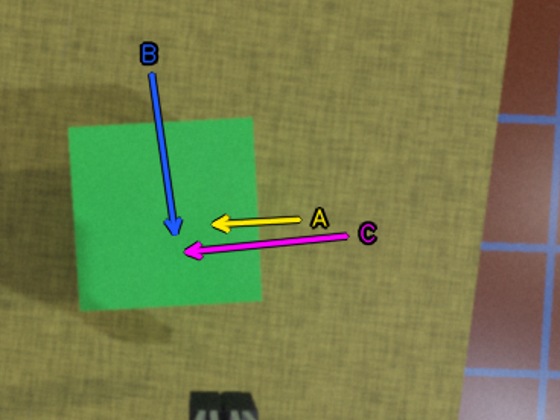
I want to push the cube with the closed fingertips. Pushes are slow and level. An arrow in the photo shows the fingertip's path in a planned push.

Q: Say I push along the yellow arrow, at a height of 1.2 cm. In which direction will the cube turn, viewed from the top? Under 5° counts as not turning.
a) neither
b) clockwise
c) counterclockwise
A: a
